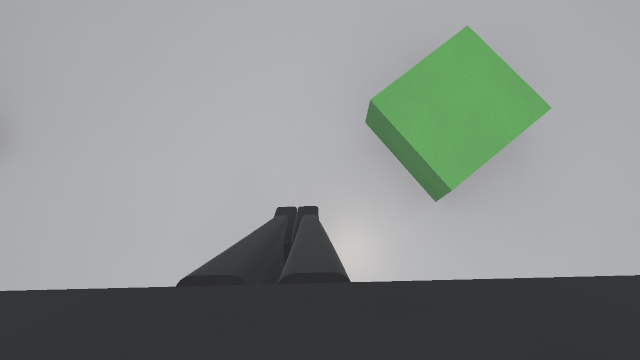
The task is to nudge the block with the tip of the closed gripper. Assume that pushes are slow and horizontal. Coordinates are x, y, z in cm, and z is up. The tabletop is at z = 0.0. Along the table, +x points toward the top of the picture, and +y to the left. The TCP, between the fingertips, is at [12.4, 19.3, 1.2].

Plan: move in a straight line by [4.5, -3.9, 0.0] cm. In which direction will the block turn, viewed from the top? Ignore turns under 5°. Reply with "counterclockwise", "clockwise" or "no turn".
clockwise

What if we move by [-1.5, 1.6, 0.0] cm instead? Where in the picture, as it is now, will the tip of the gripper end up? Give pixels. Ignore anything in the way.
[248, 286]

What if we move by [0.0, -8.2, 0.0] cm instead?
[559, 235]

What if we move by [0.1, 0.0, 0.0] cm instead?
[299, 234]
